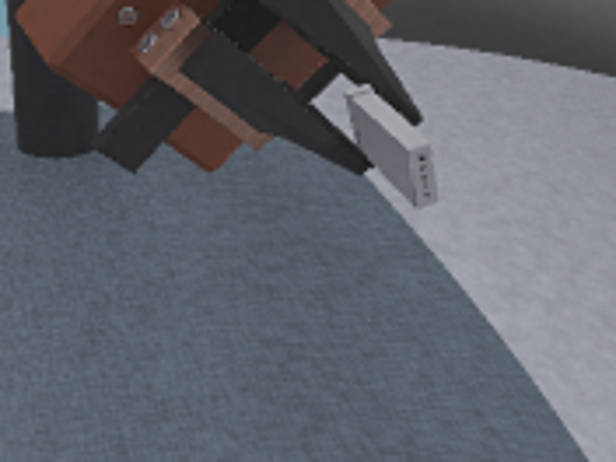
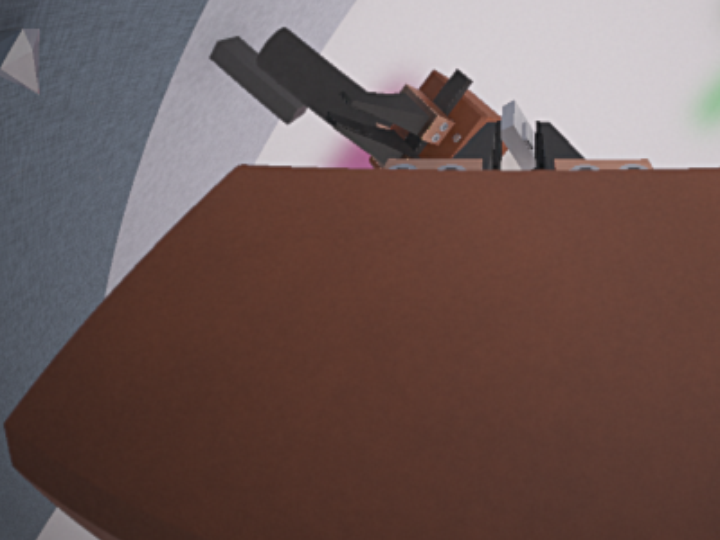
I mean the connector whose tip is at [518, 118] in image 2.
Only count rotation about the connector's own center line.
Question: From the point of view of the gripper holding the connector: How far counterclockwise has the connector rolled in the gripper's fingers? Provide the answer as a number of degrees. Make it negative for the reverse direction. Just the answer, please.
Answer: 30
